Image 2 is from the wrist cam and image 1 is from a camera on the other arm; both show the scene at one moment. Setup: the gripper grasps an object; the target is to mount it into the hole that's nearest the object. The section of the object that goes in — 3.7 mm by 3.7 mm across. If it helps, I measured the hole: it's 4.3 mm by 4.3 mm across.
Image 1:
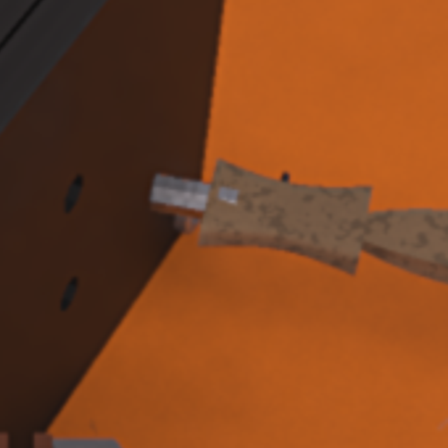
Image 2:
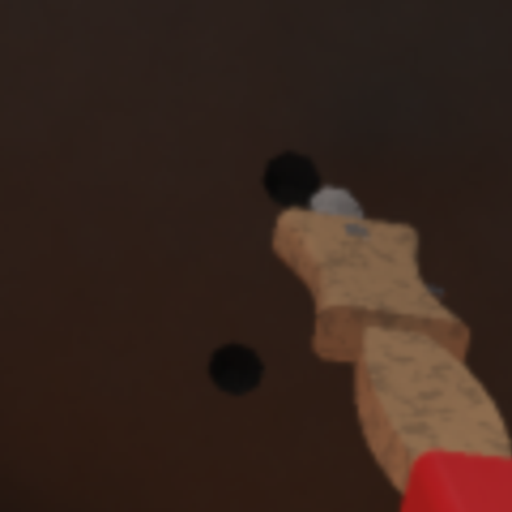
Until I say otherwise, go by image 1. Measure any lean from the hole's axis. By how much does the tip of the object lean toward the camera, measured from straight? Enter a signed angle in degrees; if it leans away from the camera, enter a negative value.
10°
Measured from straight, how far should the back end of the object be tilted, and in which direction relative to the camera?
10°, toward the camera
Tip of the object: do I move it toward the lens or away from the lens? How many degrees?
Away from the lens, 10°
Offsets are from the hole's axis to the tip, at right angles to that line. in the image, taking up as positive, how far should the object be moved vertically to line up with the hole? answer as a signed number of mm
-3 mm
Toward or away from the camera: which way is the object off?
Away from the camera
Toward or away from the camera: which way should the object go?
Toward the camera
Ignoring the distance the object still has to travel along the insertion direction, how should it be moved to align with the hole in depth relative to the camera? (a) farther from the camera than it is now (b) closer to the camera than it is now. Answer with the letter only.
b
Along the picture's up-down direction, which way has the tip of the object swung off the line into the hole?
Downward
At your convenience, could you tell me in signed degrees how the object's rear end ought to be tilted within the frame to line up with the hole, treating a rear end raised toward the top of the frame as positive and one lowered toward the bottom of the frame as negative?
-11°
